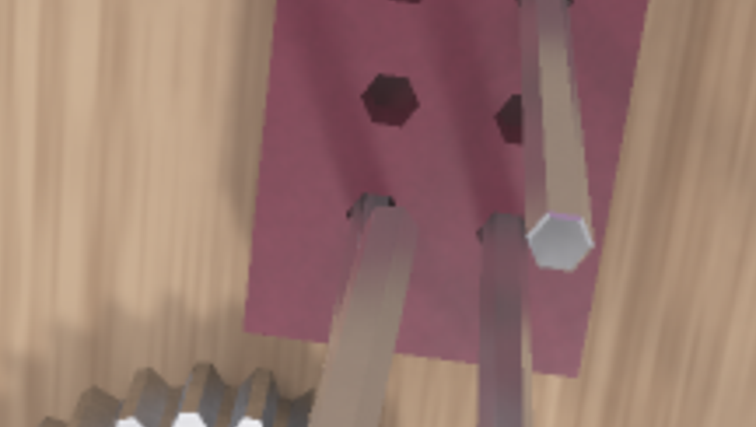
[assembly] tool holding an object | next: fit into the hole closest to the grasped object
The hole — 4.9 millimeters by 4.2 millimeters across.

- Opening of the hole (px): (390, 100)
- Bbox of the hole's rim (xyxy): [361, 74, 418, 126]
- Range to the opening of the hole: 17.0 cm
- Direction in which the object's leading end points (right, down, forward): [0.01, -0.46, 0.89]
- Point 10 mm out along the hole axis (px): (384, 140)
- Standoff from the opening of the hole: 27.0 mm
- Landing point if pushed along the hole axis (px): (407, 107)
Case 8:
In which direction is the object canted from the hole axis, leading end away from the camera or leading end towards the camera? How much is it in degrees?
0°
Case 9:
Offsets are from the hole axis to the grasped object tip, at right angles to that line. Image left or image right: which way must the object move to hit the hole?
Image left
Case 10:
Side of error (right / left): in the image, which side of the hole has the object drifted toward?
Right
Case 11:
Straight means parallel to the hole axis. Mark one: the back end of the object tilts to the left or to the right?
left
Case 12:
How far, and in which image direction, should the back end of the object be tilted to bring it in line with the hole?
2° to the right
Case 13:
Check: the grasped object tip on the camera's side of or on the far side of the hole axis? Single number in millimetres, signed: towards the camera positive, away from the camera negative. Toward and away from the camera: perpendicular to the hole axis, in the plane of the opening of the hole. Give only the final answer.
-0.3
